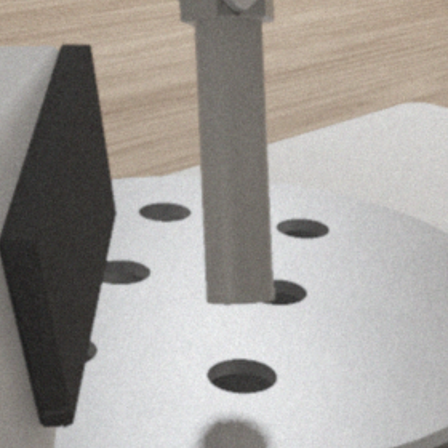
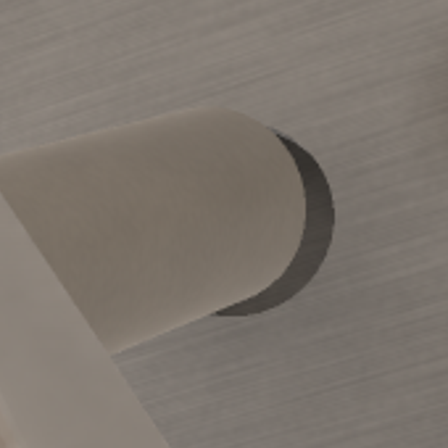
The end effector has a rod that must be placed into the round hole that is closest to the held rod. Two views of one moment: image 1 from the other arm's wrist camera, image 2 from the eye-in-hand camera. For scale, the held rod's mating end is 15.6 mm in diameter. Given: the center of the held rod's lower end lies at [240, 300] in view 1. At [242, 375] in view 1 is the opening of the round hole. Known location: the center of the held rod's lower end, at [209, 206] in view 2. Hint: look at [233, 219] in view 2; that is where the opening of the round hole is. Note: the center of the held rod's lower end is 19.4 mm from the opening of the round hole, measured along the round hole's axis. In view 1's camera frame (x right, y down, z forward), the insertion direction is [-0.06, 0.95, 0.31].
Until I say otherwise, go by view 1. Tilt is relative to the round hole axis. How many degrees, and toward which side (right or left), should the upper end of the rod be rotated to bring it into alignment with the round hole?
6° to the right
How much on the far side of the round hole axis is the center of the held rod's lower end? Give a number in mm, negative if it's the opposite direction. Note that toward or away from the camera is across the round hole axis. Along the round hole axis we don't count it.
0
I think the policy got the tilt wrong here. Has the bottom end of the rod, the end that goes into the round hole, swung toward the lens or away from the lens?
toward
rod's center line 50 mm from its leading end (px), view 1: [230, 82]
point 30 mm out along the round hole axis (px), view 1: [248, 258]
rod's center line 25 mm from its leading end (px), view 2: [72, 251]
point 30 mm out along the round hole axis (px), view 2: [178, 175]
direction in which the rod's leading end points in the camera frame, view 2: [0.56, -0.19, 0.81]
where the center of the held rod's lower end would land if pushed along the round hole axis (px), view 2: [242, 232]
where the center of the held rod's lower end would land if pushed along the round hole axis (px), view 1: [236, 375]
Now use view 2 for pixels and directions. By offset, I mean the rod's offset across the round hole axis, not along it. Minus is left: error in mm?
1 mm
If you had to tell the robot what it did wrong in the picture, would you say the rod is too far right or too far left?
I'd say it's too far right.
